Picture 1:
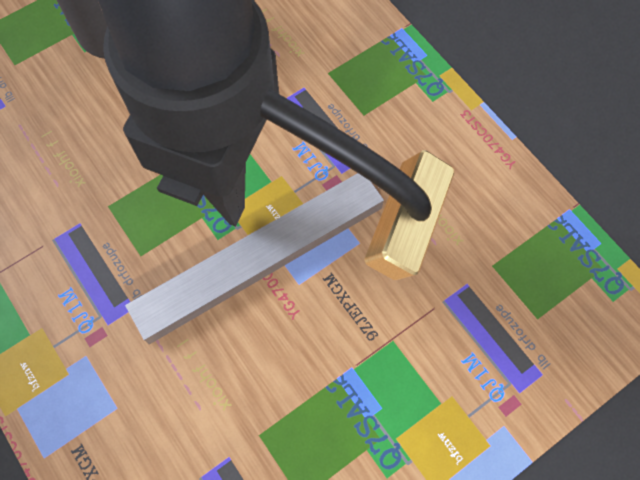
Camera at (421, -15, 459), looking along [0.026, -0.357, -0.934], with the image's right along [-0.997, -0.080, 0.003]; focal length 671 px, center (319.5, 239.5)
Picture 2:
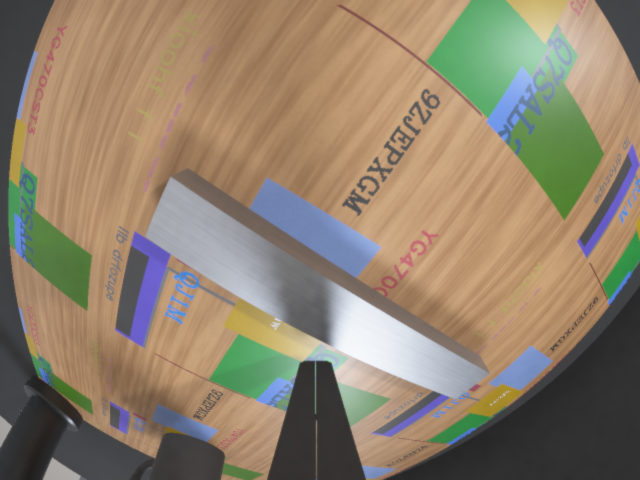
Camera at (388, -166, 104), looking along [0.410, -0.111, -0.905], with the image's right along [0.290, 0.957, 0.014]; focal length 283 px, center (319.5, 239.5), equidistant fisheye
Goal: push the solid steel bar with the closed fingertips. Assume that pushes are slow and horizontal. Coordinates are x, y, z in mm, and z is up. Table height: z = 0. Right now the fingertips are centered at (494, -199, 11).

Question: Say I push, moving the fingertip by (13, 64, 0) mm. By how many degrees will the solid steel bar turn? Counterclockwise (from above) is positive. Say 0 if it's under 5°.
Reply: 16

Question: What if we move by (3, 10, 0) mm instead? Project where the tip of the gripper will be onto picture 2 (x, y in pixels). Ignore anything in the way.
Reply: (336, 363)
